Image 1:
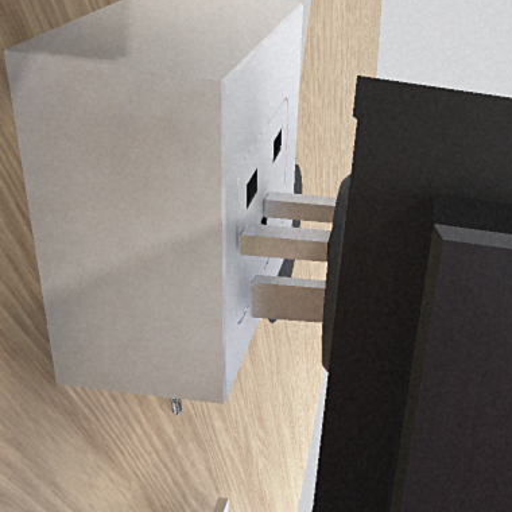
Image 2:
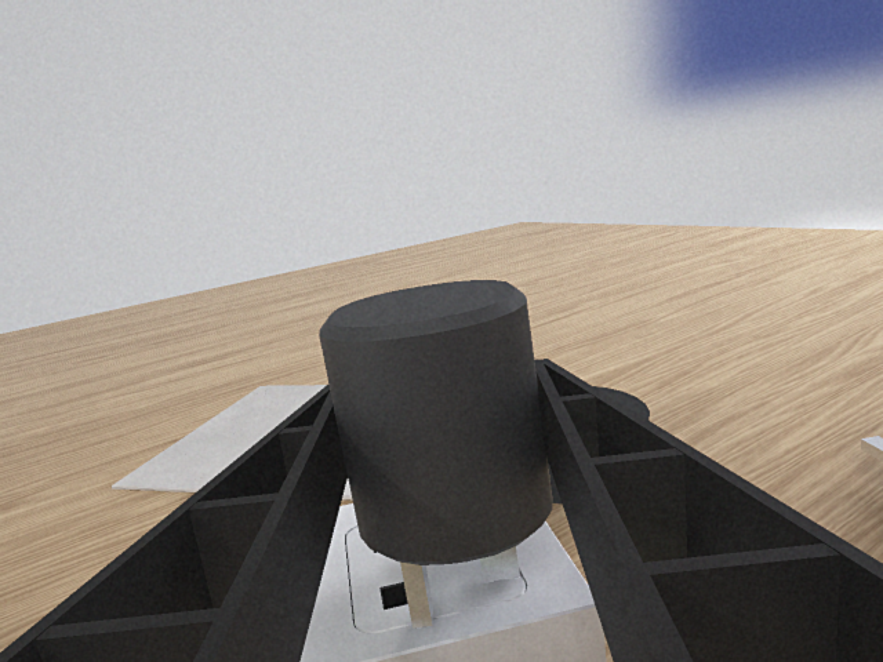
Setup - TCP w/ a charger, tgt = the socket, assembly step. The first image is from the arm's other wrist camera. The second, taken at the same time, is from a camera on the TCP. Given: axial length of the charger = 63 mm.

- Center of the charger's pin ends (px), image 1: (252, 262)
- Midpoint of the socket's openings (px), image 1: (264, 203)
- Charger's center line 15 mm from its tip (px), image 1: (325, 269)
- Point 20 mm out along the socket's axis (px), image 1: (354, 215)
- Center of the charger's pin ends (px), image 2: (467, 581)
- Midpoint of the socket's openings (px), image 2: (428, 557)
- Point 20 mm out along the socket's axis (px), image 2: (416, 482)
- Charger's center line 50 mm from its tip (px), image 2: (431, 365)
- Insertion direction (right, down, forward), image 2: [0.12, 0.96, 0.26]
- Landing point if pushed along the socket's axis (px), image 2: (468, 585)
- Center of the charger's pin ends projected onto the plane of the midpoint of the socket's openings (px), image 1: (247, 262)

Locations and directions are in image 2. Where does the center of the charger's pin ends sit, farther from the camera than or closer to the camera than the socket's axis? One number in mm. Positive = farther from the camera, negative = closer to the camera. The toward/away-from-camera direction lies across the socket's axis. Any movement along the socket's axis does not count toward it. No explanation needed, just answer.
-12

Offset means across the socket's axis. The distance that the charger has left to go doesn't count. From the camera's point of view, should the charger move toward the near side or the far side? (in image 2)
Toward the far side.

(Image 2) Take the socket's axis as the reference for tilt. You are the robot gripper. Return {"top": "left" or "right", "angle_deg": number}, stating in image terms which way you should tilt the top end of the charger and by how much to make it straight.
{"top": "right", "angle_deg": 2}

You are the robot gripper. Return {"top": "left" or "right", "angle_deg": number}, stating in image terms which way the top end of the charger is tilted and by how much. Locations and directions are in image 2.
{"top": "left", "angle_deg": 2}

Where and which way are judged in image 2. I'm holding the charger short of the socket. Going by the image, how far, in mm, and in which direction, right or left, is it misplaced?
8 mm, right

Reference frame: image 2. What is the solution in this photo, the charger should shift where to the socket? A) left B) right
A

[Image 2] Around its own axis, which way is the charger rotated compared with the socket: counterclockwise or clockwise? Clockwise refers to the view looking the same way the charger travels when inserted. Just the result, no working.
Clockwise

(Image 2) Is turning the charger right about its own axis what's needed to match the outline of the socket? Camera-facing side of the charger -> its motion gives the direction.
Yes

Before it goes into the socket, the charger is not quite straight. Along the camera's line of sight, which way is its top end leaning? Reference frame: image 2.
Away from the camera

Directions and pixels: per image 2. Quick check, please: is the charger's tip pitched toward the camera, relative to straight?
Yes

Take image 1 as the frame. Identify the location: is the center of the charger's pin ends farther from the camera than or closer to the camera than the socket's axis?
Closer

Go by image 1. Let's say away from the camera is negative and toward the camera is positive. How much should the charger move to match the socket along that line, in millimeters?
-8 mm
